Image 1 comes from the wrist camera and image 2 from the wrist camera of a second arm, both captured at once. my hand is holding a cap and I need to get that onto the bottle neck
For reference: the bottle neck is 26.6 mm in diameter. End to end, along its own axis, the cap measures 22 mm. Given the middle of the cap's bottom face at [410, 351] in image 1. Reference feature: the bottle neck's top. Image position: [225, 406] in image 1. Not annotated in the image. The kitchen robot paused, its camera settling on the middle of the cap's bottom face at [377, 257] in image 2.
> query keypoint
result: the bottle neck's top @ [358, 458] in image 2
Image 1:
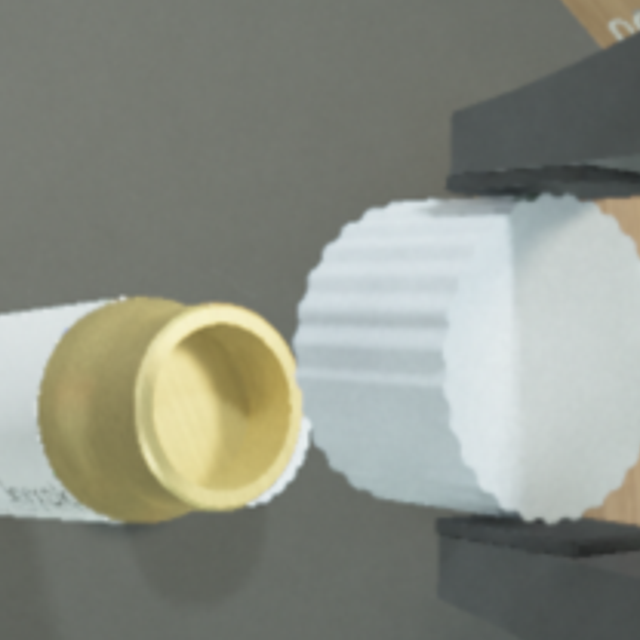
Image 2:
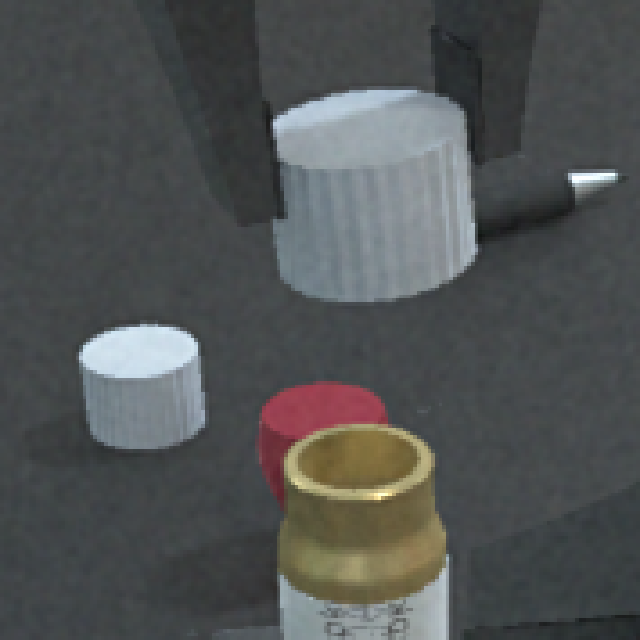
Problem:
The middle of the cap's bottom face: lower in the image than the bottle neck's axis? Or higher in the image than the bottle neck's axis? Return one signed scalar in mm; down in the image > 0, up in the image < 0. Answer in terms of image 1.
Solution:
-5.3
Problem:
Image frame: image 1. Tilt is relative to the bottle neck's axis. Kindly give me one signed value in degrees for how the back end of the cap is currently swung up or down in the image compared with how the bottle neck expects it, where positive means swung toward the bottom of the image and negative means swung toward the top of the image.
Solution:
+5°
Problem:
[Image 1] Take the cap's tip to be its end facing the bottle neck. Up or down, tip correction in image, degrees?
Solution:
Down 5°
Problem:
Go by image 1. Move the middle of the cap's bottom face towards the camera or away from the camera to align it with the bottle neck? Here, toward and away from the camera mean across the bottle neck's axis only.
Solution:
away
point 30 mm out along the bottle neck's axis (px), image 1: [382, 400]
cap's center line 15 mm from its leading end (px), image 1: [509, 355]
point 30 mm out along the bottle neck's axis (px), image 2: [351, 299]
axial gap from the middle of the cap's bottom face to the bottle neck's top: 35.8 mm
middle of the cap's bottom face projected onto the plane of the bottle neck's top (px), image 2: [383, 450]
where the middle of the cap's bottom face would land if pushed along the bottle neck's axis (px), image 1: [217, 365]
